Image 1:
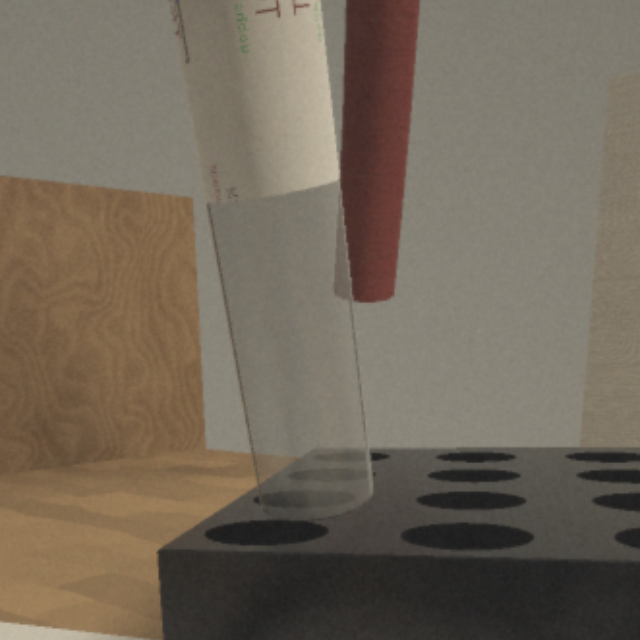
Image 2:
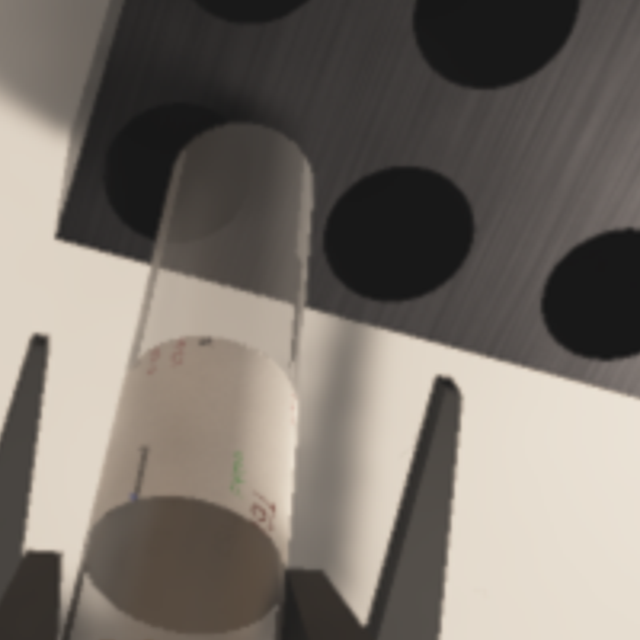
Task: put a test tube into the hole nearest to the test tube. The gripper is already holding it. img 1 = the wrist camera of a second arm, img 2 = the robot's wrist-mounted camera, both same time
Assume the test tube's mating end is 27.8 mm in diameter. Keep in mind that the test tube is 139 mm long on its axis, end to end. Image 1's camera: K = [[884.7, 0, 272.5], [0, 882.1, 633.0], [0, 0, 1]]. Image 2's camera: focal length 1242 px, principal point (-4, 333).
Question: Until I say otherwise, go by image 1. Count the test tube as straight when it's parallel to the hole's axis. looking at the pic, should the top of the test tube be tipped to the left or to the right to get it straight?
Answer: right

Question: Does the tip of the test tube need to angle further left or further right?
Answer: Further left

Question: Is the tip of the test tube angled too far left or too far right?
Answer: Too far right

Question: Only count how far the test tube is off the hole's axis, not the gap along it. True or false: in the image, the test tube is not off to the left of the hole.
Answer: True

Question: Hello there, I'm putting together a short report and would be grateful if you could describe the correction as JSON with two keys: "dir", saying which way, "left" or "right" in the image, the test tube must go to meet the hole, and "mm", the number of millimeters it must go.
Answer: {"dir": "left", "mm": 12.6}

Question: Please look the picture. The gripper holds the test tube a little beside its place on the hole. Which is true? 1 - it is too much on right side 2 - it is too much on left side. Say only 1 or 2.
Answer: 1

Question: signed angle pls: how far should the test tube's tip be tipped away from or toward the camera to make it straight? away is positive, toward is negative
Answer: -12.4°

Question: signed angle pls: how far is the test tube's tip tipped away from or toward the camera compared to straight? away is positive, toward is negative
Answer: +12.4°

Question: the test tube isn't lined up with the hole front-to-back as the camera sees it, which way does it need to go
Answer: forward, toward the camera
